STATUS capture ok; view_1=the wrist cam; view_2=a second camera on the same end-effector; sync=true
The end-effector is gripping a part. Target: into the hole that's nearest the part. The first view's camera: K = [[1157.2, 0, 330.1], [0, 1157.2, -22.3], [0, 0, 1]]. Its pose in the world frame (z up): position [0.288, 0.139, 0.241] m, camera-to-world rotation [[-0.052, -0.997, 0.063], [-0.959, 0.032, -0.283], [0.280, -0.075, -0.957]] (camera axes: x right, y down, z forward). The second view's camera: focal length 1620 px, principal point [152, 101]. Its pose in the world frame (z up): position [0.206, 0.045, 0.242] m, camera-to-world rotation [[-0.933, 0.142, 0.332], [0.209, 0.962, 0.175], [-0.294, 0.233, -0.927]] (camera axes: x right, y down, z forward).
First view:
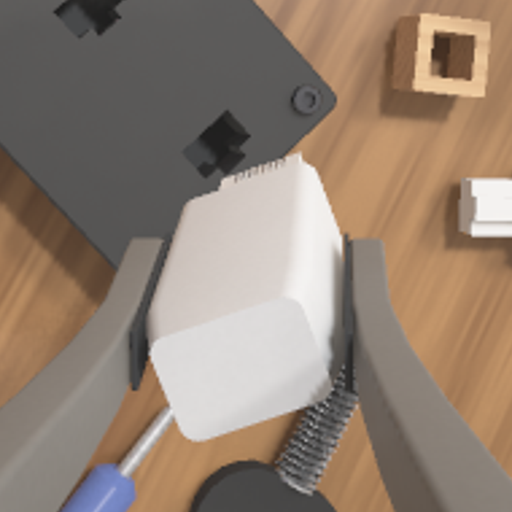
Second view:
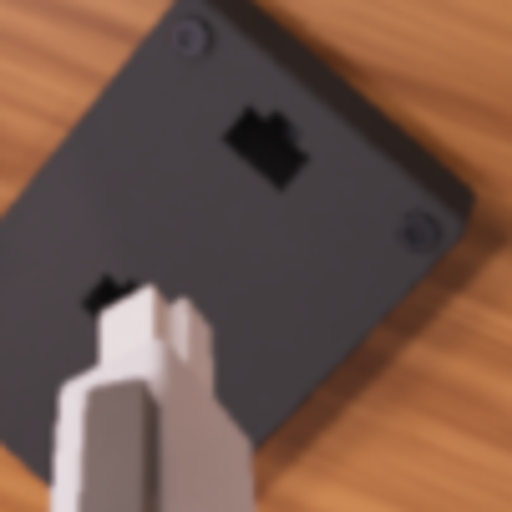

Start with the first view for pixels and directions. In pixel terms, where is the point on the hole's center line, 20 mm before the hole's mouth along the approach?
[237, 151]
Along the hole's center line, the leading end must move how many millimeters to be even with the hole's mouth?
63.8 mm
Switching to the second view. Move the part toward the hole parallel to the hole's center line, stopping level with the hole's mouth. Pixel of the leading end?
[282, 176]
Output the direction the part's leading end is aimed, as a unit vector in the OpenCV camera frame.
[0.00, -0.46, 0.89]
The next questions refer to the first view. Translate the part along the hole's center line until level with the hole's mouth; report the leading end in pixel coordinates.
[193, 154]
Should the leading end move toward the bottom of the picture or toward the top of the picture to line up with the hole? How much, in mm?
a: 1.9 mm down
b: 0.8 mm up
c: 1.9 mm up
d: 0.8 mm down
c
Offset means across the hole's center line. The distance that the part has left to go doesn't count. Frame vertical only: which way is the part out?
Toward the bottom
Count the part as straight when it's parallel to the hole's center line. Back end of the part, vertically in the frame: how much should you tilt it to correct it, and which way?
14°, up
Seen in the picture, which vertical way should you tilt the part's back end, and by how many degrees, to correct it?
Up, 14°
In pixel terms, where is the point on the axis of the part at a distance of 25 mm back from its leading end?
[258, 258]
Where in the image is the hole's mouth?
[216, 144]
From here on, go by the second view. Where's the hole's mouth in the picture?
[265, 148]
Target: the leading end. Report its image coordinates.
[156, 334]
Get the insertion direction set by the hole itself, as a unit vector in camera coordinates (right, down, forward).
[0.29, -0.23, 0.93]
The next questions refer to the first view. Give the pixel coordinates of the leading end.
[269, 186]
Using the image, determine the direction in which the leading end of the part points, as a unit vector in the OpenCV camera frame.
[0.00, -0.17, 0.99]
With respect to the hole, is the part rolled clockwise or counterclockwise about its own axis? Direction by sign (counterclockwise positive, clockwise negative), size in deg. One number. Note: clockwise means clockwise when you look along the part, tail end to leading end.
-21
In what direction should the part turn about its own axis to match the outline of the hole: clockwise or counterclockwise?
counterclockwise
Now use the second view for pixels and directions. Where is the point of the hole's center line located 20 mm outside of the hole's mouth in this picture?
[231, 186]
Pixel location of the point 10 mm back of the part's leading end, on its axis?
[156, 389]
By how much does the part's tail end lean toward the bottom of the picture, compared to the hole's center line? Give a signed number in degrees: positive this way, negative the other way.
+13
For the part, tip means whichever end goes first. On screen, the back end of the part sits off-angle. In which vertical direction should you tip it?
Up
